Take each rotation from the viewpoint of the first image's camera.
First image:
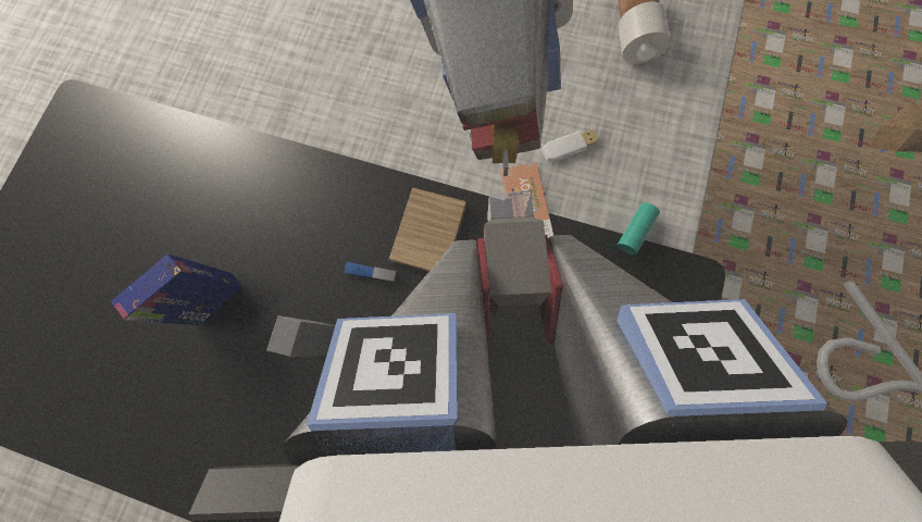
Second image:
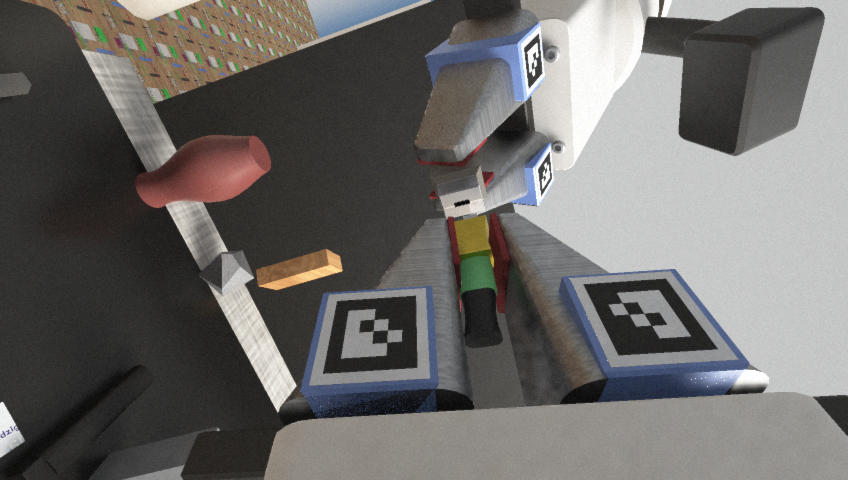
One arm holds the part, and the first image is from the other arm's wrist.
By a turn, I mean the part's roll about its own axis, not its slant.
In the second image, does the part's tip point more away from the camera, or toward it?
away

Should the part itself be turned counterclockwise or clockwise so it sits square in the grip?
counterclockwise
